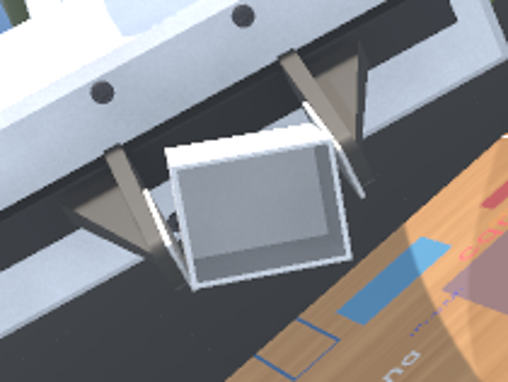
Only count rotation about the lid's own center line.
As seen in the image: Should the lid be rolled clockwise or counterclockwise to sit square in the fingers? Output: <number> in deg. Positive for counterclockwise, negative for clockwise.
19
